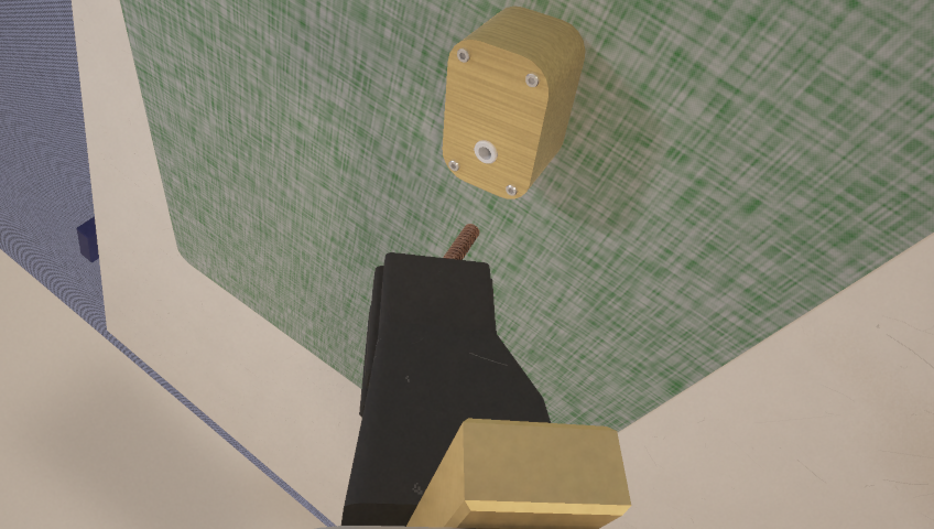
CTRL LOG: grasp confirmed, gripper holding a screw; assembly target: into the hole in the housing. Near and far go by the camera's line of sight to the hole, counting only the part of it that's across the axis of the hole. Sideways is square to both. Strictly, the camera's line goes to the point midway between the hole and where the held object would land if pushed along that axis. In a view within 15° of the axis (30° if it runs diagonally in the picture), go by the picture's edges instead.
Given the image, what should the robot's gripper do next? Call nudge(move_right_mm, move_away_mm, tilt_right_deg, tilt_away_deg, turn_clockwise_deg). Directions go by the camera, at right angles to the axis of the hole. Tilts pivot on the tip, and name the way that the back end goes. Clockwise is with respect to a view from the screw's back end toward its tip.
nudge(-11.3, 27.9, -4, 4, 0)
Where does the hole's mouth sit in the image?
[484, 153]
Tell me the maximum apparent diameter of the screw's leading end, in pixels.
17 px
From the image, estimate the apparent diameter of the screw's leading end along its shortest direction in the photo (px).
12 px
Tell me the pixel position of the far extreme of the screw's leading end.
[468, 234]
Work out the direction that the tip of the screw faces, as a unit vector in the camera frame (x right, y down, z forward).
[0.42, -0.63, 0.65]
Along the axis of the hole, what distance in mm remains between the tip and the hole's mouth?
51.8 mm
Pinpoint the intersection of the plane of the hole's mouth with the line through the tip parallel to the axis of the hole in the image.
[560, 124]
